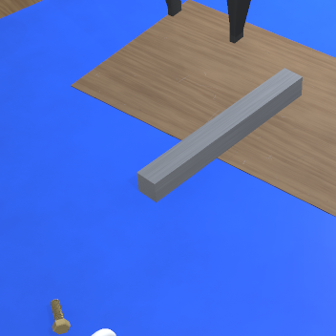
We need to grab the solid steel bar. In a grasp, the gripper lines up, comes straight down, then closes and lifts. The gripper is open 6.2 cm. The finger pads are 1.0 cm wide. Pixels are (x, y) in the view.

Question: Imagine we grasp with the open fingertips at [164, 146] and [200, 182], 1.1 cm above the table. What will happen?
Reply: It swings in the fingers, since they grip too far from its center of mass.
